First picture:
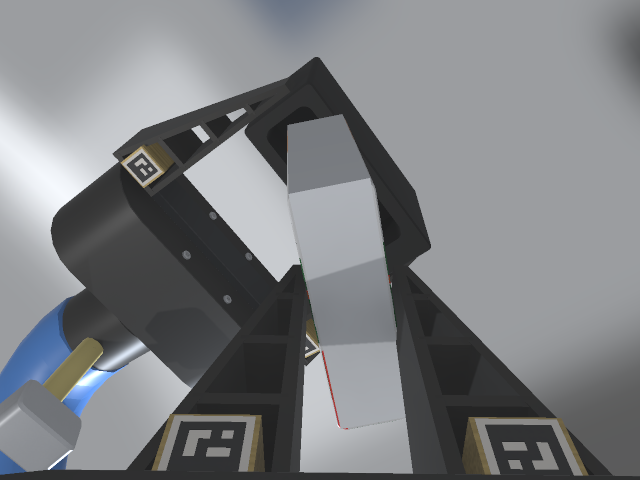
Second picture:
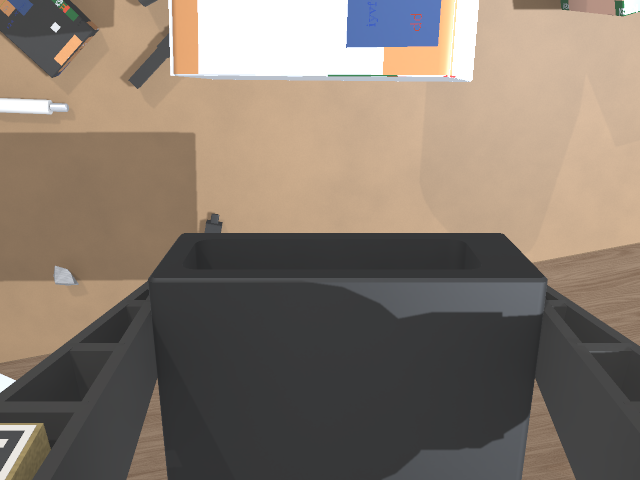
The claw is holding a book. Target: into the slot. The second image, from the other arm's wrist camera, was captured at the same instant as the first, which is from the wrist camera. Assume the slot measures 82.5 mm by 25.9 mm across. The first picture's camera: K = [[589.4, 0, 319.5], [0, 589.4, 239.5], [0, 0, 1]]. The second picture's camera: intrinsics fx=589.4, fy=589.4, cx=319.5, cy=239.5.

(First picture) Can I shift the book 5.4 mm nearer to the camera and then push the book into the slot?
No. That move goes the wrong way. Swing the book's back end 5° to the left and 2° further from the camera, pivoting on its leading end. Twist it 26° anticlockwise, as seen from its back end. Move the book 5.4 mm further from the camera. Then guide it straight in.

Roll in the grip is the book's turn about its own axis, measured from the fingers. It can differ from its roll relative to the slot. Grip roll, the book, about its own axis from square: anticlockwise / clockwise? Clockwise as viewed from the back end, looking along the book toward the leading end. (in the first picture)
anticlockwise
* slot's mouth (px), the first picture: (336, 186)
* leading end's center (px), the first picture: (333, 214)
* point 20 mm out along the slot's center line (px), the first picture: (335, 201)
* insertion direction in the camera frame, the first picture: [0.04, -0.43, 0.90]
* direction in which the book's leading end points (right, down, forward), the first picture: [-0.05, -0.40, 0.92]
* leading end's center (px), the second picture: (315, 78)
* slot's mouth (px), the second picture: (331, 253)
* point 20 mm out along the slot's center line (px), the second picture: (331, 185)
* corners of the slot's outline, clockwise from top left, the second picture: (197, 239), (463, 239), (485, 269), (178, 269)
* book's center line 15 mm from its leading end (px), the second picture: (316, 19)
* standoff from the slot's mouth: 48.7 mm
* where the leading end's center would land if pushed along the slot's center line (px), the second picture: (315, 249)
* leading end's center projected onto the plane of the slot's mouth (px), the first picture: (335, 175)
